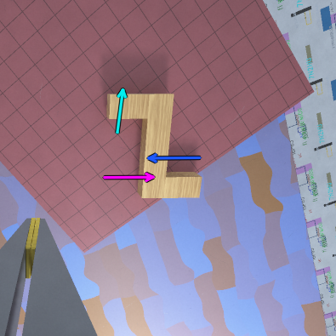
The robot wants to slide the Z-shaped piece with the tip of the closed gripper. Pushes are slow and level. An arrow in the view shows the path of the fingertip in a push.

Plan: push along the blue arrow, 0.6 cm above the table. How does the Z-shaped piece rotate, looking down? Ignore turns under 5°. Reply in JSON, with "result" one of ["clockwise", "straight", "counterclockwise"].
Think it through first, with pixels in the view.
The push goes from (199, 157) to (149, 158).
In the view, it goes mostly left.
The center of mass is at (154, 146).
The push's line passes below the center of mass.
Pushing left, below the center of mass, turns it clockwise.
Answer: {"result": "clockwise"}
